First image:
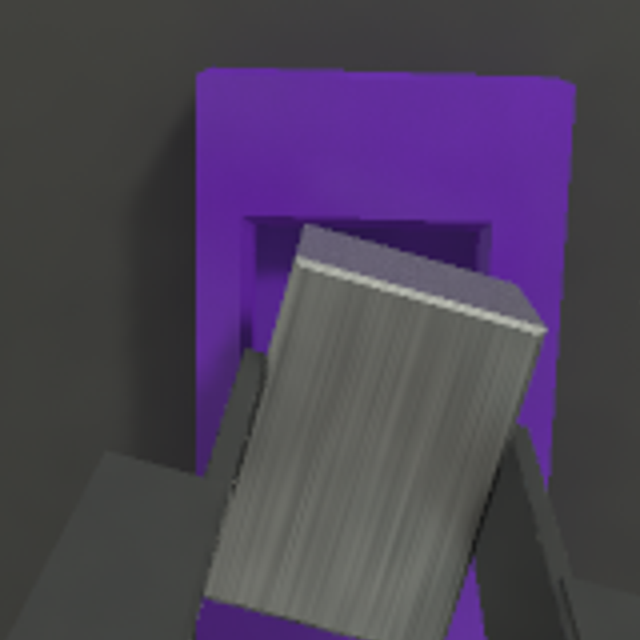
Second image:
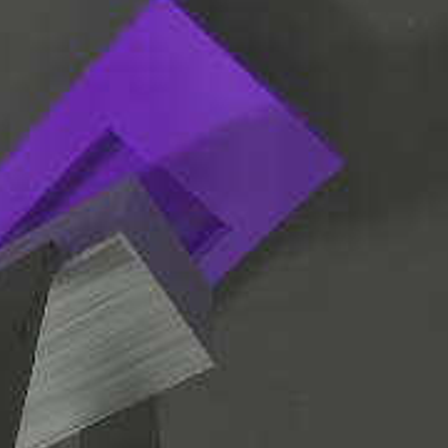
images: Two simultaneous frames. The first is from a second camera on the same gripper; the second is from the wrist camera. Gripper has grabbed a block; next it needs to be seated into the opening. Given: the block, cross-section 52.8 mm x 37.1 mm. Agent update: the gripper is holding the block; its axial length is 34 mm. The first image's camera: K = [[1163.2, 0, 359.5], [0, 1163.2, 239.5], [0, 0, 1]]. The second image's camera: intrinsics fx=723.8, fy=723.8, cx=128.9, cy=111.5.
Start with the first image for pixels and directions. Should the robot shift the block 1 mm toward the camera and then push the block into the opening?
Not yet. That move goes the wrong way. Tilt the block's rear end 3° away from the camera, pivoting on its leading end. Roll it 15° counterclockwise, as seen from its rear end. Shift the block 1 mm away from the camera. Then slide it straight in.
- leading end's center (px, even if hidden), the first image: [366, 397]
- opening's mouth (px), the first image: [361, 380]
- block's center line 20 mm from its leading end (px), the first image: [368, 435]
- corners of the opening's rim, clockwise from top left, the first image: [252, 226], [480, 233], [465, 526], [249, 520]
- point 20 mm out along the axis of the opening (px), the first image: [361, 420]
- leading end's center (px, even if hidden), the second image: [88, 275]
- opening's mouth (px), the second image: [98, 251]
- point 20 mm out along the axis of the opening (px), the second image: [91, 286]
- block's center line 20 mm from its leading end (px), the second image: [76, 318]
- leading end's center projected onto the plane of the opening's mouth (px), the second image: [92, 252]
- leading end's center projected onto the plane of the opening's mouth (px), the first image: [366, 373]

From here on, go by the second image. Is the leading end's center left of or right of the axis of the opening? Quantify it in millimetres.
left, 2 mm

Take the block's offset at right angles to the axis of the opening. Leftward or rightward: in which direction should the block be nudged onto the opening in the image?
Rightward
